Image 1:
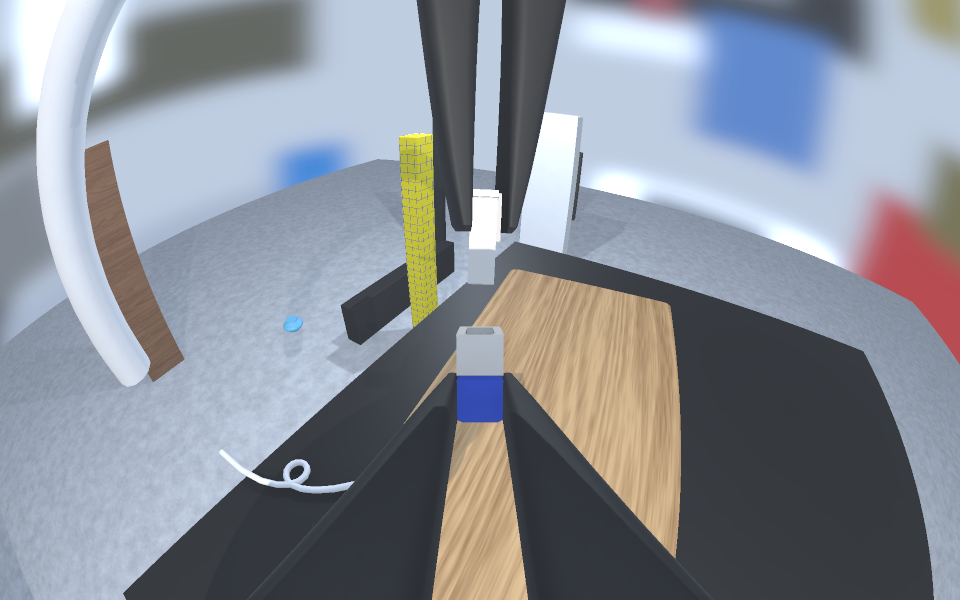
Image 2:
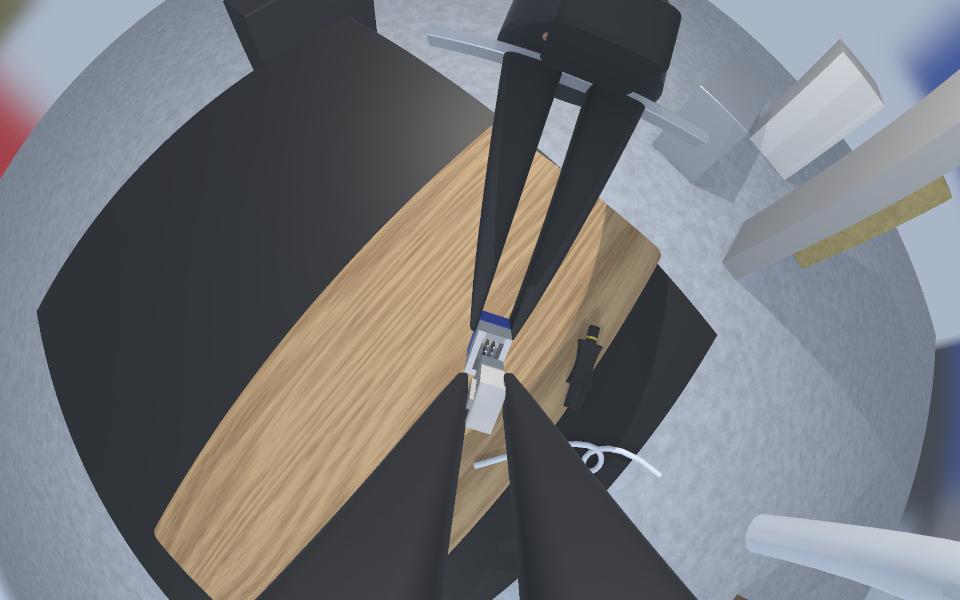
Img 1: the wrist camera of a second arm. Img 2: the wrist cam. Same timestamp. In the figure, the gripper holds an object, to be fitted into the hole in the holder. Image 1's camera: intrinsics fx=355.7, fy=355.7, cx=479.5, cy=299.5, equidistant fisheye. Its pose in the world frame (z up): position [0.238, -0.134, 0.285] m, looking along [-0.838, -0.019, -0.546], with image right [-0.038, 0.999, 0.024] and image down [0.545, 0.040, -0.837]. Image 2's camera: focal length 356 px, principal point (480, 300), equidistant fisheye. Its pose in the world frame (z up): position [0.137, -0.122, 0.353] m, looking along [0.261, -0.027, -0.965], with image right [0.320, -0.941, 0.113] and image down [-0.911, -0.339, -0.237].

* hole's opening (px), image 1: (480, 330)
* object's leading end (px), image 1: (480, 282)
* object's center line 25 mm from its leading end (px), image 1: (484, 198)
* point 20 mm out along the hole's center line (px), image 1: (480, 263)
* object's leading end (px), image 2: (486, 374)
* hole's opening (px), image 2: (487, 356)
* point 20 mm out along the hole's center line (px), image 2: (487, 382)
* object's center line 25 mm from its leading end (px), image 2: (485, 406)
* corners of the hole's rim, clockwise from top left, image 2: (483, 337), (504, 344), (492, 375), (471, 368)
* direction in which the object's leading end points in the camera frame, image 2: [0.03, -0.15, 0.99]
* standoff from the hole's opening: 0.014 m
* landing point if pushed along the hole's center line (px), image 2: (487, 357)
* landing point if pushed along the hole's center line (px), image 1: (480, 330)
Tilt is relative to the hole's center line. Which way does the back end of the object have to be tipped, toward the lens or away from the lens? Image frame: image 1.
Away from the lens
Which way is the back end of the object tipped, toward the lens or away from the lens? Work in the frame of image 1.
Toward the lens
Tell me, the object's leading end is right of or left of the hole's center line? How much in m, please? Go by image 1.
0.000 m
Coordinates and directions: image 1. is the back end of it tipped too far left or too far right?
right
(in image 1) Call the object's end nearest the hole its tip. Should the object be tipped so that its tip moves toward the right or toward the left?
Its tip should move toward the right.
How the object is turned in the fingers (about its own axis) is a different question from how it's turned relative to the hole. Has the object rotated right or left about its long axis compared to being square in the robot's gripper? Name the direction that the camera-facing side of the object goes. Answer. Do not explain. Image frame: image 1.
left
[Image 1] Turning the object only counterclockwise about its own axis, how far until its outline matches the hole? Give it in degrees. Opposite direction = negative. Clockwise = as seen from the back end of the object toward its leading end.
0
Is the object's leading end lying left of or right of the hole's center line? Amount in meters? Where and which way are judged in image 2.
0.000 m
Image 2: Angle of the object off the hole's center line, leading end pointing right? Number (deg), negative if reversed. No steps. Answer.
0
